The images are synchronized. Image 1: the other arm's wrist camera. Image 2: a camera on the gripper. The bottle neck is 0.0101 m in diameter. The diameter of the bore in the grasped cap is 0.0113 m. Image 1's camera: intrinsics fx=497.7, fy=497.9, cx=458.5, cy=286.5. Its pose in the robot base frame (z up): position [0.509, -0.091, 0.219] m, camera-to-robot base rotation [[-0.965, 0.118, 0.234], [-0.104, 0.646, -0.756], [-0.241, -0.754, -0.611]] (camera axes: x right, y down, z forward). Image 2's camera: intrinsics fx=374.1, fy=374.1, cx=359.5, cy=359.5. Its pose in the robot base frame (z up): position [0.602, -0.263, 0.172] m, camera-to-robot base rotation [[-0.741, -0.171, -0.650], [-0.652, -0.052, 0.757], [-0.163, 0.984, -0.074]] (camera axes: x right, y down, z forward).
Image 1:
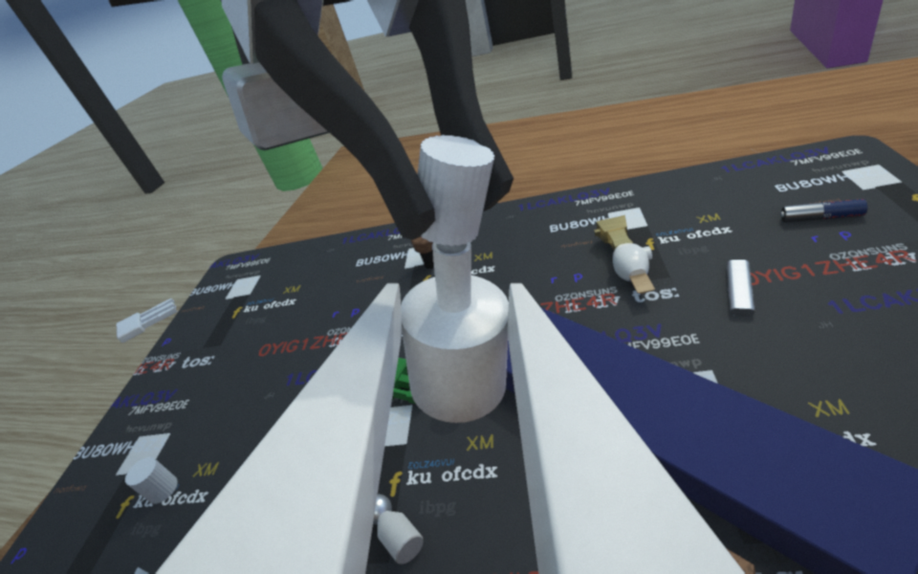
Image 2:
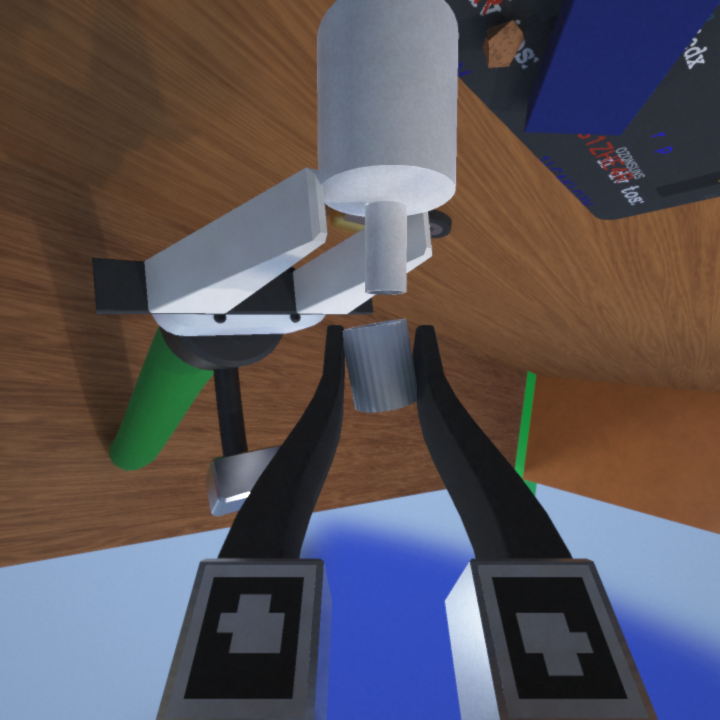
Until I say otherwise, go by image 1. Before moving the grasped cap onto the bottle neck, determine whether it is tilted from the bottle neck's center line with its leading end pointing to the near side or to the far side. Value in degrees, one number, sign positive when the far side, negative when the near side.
-3
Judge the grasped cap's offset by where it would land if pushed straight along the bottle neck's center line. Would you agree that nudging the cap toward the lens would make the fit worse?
Yes
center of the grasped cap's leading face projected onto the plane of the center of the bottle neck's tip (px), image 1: (446, 252)
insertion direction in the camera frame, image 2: [0.00, -1.00, -0.07]
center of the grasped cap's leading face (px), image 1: (445, 227)
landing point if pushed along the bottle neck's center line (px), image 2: (373, 293)
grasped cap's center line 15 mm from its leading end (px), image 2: (383, 382)
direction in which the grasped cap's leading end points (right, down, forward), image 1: [-0.16, 0.79, 0.60]
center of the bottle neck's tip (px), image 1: (451, 244)
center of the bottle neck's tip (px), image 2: (385, 292)
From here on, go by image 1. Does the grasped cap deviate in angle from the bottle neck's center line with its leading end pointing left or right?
left
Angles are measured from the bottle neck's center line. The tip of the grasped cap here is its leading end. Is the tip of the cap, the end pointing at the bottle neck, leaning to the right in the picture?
No
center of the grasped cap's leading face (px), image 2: (372, 324)
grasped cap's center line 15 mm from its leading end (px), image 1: (454, 171)
